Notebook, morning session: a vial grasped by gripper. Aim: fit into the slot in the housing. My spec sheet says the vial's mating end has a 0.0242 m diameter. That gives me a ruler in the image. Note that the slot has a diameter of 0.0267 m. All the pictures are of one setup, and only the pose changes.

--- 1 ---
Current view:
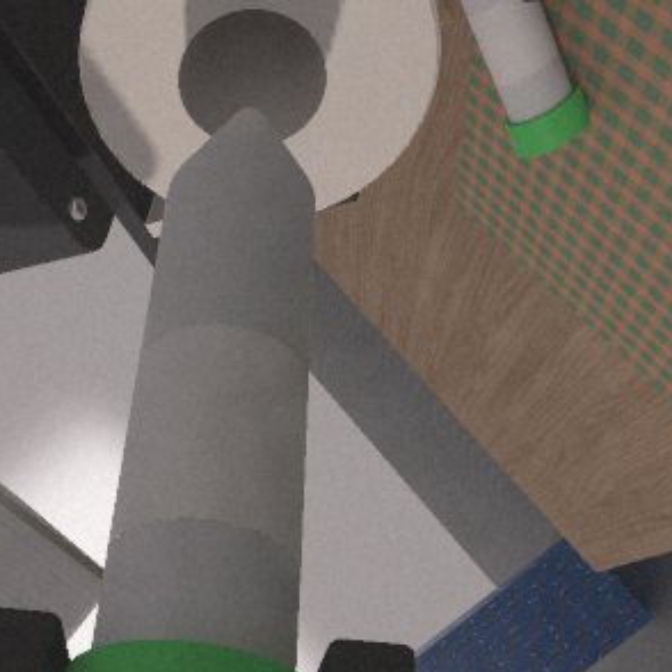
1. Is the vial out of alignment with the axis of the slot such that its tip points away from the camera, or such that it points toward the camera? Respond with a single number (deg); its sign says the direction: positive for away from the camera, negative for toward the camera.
1

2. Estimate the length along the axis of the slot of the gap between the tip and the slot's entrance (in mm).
11.0 mm

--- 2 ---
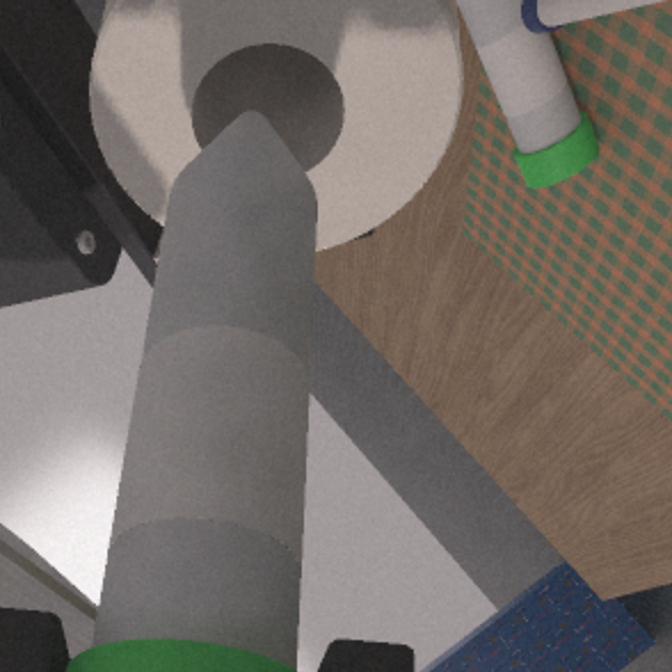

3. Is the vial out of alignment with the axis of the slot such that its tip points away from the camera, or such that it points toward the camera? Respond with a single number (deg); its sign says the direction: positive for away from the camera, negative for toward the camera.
0

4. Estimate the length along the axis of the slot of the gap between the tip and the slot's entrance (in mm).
1.7 mm

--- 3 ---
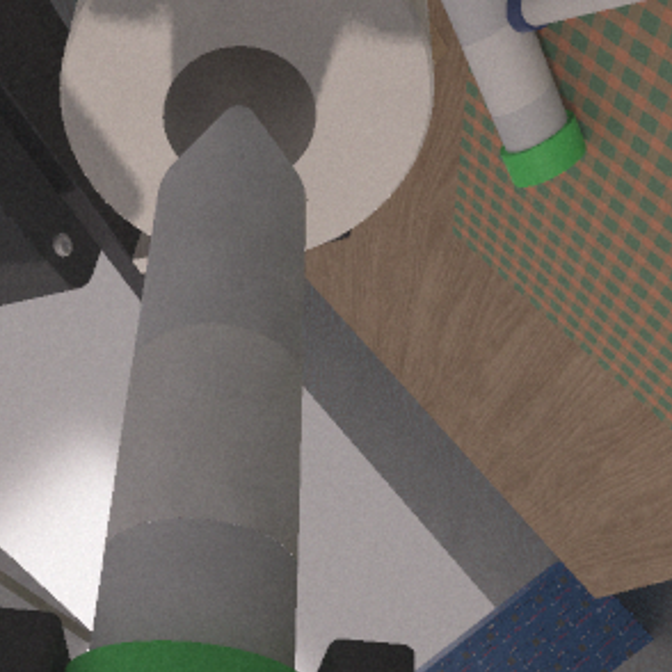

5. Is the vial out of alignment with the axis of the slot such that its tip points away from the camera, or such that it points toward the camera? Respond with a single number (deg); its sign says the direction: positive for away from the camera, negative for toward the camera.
0

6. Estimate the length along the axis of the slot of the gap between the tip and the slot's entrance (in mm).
0.1 mm

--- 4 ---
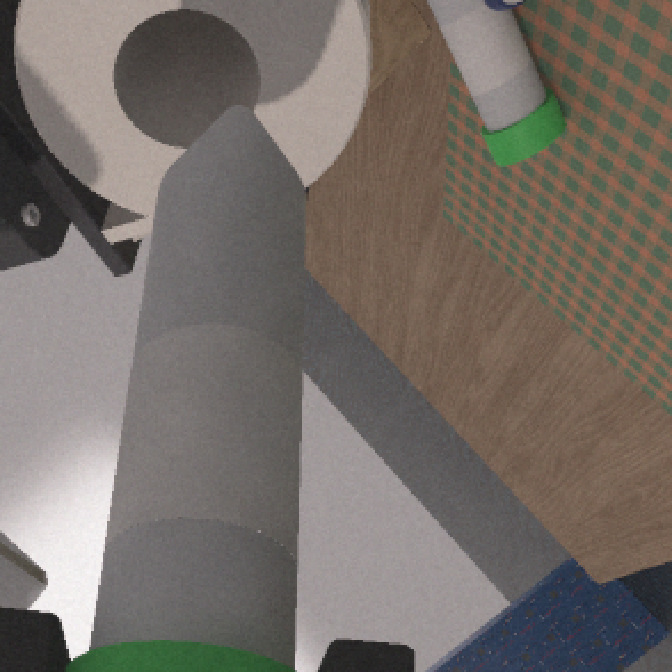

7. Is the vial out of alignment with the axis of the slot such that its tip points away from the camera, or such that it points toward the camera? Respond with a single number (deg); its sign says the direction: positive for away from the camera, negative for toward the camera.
0

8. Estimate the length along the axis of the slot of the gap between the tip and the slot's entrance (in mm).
10.5 mm

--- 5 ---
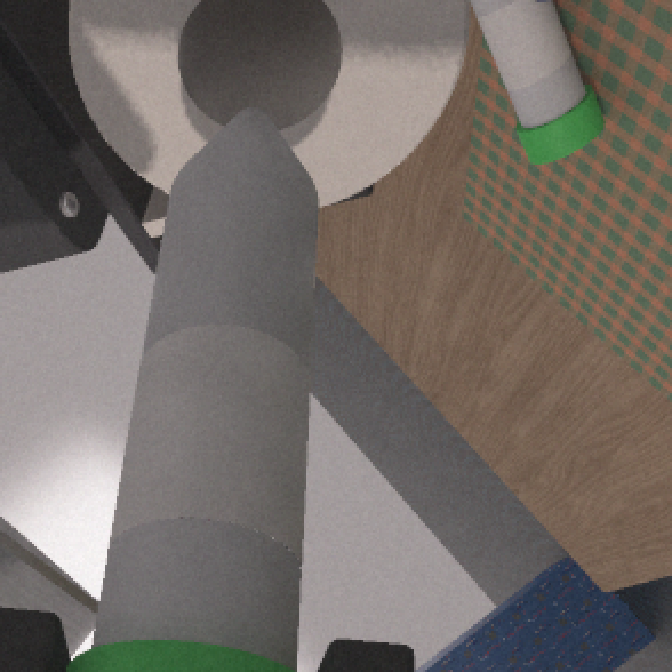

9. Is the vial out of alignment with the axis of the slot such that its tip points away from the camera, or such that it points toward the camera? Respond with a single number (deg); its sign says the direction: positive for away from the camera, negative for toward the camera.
0

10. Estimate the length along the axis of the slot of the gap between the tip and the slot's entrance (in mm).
0.2 mm

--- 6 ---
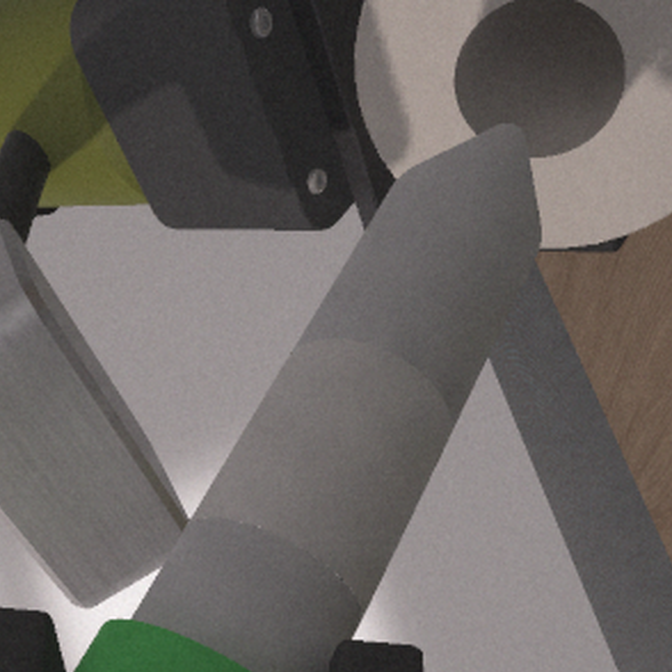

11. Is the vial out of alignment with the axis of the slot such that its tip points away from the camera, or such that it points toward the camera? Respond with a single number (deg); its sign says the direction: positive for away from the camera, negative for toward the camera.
-3

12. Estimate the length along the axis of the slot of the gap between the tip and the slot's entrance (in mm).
10.2 mm

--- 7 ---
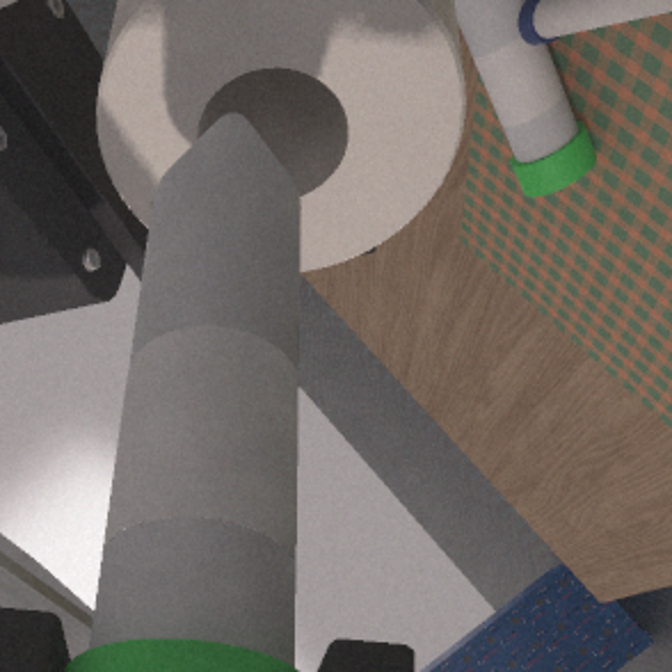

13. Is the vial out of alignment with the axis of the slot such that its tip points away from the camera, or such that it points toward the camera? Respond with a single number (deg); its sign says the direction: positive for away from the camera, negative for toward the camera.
1

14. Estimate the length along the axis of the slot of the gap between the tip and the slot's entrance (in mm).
0.2 mm
